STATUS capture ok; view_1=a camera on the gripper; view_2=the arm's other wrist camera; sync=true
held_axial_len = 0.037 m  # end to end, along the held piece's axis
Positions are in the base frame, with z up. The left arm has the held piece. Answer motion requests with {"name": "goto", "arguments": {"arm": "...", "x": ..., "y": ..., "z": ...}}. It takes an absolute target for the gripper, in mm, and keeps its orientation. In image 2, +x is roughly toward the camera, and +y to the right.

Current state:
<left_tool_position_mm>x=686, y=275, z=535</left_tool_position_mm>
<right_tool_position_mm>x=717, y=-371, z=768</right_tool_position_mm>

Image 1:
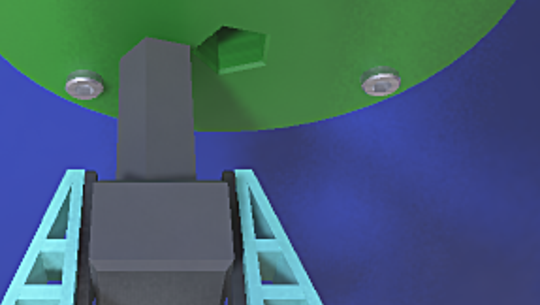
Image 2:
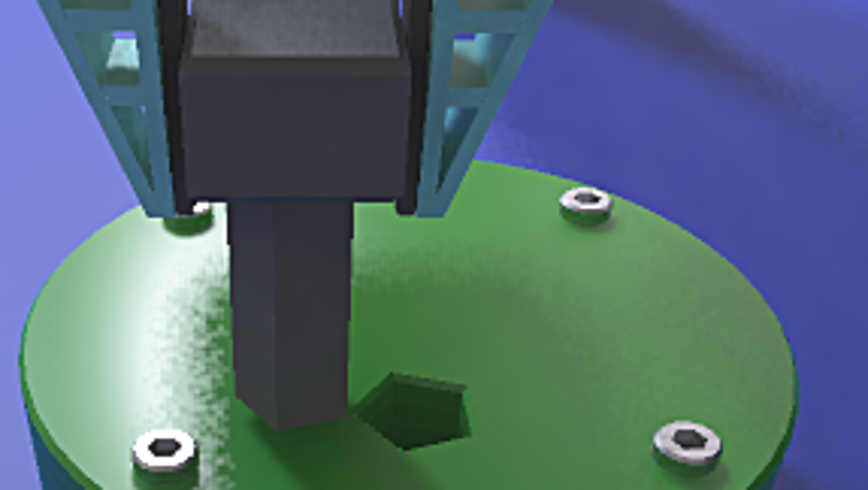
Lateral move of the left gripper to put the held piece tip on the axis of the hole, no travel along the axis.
{"name": "goto", "arguments": {"arm": "left", "x": 684, "y": 288, "z": 535}}
